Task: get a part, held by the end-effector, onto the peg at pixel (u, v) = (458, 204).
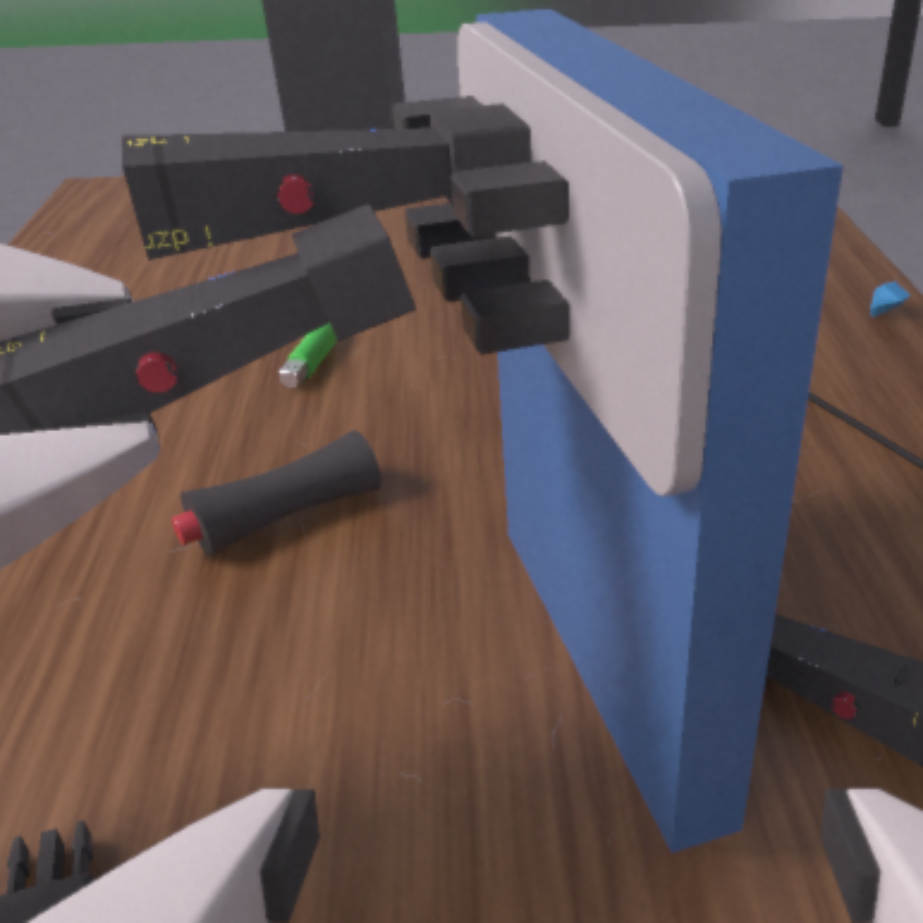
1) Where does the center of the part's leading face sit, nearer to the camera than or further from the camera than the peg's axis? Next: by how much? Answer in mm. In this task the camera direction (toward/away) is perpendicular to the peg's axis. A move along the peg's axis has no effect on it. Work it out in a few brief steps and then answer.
Leading end at (392, 256), peg at (458, 204)
Gap along the axis ≈ 13.7 mm
Pushed straight on, it lands at (457, 247)
Its miss has a component of 8.0 px further from the camera
Scale that way ≈ 1.03 px/mm
Offset = 8.0 / 1.03 = 7.8 mm
=> further, 7.8 mm

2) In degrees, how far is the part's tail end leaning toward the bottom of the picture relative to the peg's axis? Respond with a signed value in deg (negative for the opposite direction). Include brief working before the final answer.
Leading end at (392, 256)
50 mm back along its center line: (160, 348)
If it were straight, that would be at (136, 292)
The difference has a component of 60.2 px toward the bottom of the picture
At about 5.31 px/mm, that's 60.2 / 5.31 = 11.3 mm
Its tail end leans asin(11.3 / 50) = 13° that way, so its leading end points toward the top of the picture
=> 13

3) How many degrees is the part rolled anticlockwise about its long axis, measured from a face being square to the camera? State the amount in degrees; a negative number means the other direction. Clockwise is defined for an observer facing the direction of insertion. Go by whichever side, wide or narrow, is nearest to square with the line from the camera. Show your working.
Across its leading end, its midline runs from (378, 217) to (407, 292)
Square to the camera, that would run from (376, 215) to (409, 295)
So it's rolled about 22° clockwise
=> -22

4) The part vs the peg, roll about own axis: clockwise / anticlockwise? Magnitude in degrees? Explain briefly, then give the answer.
Across its leading end, its midline runs from (378, 217) to (407, 292)
Matched to the peg, that would run from (378, 218) to (407, 292)
So it's rolled about 1° anticlockwise
=> anticlockwise, 1 degree

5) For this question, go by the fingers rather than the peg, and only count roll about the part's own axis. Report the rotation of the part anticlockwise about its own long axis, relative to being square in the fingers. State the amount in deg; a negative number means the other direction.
29

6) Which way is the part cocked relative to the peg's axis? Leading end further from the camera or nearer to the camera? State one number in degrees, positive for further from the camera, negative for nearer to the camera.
-4
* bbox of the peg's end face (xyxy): [450, 177, 467, 231]
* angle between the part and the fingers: 14 degrees
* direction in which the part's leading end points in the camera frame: [0.91, -0.40, 0.11]
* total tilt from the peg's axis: 14 degrees
